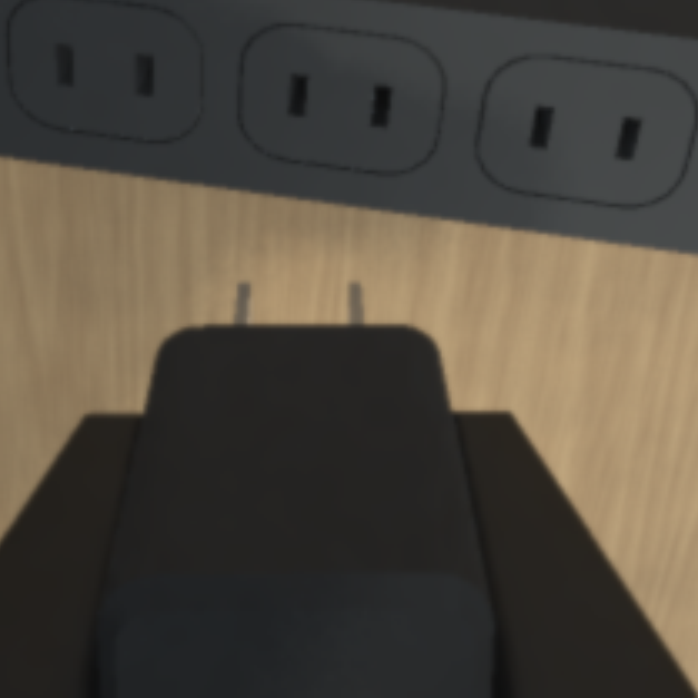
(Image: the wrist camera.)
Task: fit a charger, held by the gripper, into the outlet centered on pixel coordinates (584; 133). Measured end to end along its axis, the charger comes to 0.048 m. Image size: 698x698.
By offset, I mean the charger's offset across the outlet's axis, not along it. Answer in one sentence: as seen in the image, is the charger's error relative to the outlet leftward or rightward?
Its error is leftward.
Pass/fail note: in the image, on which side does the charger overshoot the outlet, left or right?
Left
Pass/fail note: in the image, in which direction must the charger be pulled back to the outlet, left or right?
Right
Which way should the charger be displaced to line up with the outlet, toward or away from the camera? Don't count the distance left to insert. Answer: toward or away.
away
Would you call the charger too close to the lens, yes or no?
Yes
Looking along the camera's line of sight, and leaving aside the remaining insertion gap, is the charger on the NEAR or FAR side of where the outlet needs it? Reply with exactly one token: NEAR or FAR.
NEAR
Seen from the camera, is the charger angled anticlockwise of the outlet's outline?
Yes
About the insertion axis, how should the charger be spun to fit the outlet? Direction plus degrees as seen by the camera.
CW 5°
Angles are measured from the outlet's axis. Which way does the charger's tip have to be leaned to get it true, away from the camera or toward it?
Toward
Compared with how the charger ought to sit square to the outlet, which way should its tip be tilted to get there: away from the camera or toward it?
Toward it
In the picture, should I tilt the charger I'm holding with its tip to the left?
No
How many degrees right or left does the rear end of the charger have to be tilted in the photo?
8° left.
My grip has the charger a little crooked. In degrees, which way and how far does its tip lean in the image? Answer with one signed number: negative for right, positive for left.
8°
